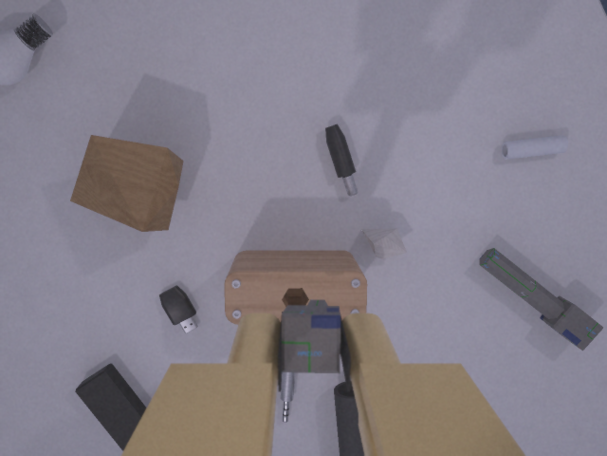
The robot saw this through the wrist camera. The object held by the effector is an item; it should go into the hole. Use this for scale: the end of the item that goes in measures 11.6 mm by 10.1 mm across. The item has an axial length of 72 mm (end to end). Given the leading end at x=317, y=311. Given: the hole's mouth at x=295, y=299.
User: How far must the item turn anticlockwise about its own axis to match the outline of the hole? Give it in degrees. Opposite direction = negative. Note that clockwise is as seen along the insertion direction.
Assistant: 0
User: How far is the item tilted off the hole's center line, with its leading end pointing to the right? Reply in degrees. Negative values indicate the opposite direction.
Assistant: 4
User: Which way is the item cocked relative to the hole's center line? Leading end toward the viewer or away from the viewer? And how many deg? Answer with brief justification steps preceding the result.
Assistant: Leading end at x=317, y=311
50 mm back along its center line: x=313, y=331
If it were straight, that would be at x=327, y=362
The difference has a component of 31.3 px toward the viewer
At about 2.98 px/mm, that's 31.3 / 2.98 = 10.5 mm
Its rear end leans asin(10.5 / 50) = 12° that way, so its leading end points away from the viewer
Answer: 12 degrees away
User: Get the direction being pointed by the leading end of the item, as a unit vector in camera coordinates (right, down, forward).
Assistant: [0.07, 0.02, 1.00]
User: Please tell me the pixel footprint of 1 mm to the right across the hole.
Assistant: 2.2
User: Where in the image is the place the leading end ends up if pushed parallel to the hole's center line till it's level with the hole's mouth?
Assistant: x=314, y=296
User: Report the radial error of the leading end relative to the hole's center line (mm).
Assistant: 8.9
